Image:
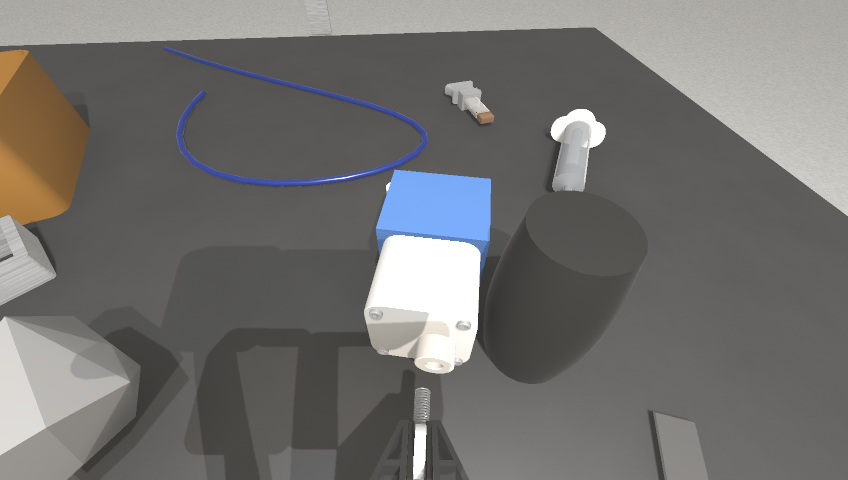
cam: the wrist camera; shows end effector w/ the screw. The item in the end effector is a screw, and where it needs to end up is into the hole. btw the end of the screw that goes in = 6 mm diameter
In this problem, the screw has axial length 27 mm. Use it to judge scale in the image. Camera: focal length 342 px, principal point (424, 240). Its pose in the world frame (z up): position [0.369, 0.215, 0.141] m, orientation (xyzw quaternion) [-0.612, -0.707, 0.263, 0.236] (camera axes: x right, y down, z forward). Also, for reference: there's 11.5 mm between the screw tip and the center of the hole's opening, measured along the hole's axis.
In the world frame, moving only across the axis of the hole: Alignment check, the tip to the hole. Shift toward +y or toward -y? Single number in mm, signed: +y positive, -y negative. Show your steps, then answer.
Move to the right ≈ 3.1 mm, along [0.00, 1.00, -0.03]
Move away from the viewer ≈ 3.5 mm, along [0.00, -0.03, -1.00]
y: 3.1 × 1.0 + 3.5 × -0.03 = 3.0 mm
So: 3.0

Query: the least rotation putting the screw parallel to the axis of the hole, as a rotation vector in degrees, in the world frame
[0, 9, -5]

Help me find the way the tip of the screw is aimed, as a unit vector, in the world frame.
[-0.98, -0.09, -0.15]

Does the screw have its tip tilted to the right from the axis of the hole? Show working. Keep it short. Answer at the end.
Tip at (422, 391)
20 mm back along its center line: (419, 449)
If it were straight, that would be at (414, 451)
The difference has a component of 5.3 px to the right
At about 2.98 px/mm, that's 5.3 / 2.98 = 1.8 mm
Its rear end leans asin(1.8 / 20) = 5° that way, so its tip points to the left
So: no

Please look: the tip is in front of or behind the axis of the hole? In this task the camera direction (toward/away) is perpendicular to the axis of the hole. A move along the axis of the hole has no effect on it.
in front

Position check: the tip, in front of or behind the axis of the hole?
in front

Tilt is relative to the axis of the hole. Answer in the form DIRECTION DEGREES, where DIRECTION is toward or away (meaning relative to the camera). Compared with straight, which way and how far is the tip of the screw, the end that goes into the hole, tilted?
away 9

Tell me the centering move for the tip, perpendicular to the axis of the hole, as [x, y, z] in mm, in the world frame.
[0.0, 3.0, -3.6]
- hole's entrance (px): (433, 365)
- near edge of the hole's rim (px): (434, 362)
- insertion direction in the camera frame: [0.14, -0.74, 0.66]
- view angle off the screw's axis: 64°
